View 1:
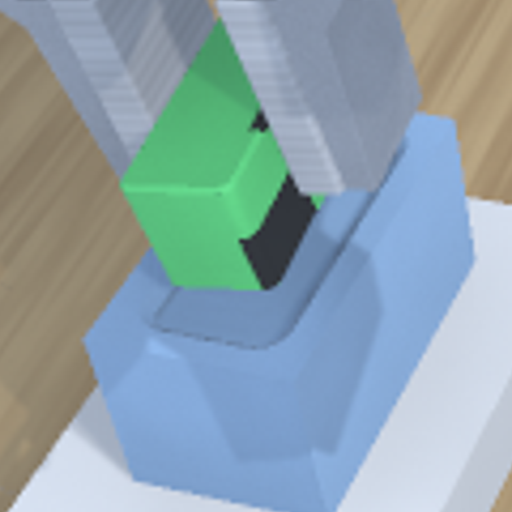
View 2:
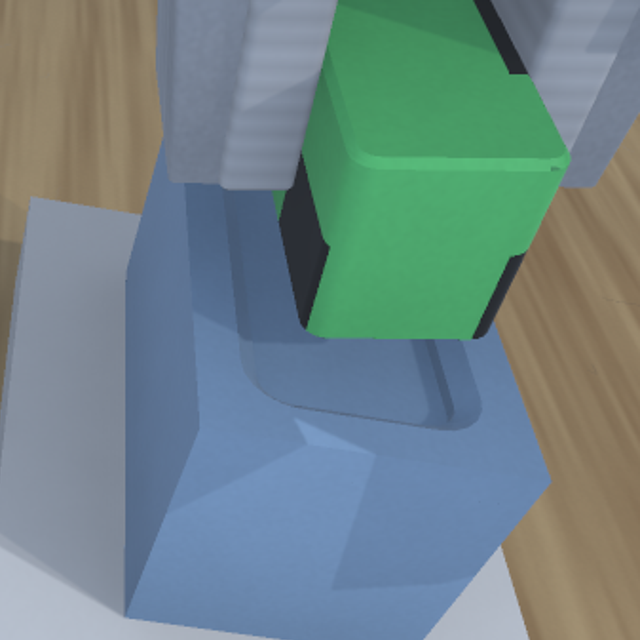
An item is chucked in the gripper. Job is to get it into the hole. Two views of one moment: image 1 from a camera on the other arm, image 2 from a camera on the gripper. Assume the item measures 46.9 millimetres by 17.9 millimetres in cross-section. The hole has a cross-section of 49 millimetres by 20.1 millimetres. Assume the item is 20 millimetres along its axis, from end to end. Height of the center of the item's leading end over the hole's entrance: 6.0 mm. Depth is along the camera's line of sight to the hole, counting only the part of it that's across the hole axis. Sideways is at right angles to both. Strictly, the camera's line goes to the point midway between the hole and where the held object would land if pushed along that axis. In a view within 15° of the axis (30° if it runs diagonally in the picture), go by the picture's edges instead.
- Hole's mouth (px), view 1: (279, 222)
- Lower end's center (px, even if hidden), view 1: (280, 182)
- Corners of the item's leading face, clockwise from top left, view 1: (284, 85), (379, 86), (275, 290), (173, 286)
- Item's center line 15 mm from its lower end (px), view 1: (246, 106)
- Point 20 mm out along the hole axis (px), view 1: (254, 119)
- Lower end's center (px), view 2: (352, 188)
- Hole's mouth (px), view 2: (332, 247)
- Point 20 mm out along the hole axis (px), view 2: (408, 79)
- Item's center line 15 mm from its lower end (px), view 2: (390, 59)
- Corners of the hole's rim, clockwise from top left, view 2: (230, 116), (383, 143), (468, 420), (264, 388)
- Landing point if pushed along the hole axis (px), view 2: (331, 233)
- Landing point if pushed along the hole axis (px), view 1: (287, 212)
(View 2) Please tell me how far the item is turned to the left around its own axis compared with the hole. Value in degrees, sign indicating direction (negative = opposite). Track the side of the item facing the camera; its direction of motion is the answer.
-3.2
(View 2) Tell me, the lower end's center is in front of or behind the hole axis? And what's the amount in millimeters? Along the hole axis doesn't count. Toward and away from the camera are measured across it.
2 mm behind
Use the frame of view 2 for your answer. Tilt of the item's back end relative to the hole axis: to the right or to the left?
Left
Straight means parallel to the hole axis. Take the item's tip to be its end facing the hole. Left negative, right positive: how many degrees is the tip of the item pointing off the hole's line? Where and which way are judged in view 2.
6.3°
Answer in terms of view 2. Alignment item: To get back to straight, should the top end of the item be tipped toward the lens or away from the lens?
The top end should be tipped 6.5° away from the lens.
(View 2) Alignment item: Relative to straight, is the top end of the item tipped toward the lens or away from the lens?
The top end is tipped 6.5° toward the lens.
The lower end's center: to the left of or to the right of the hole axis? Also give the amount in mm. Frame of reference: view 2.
1 mm left
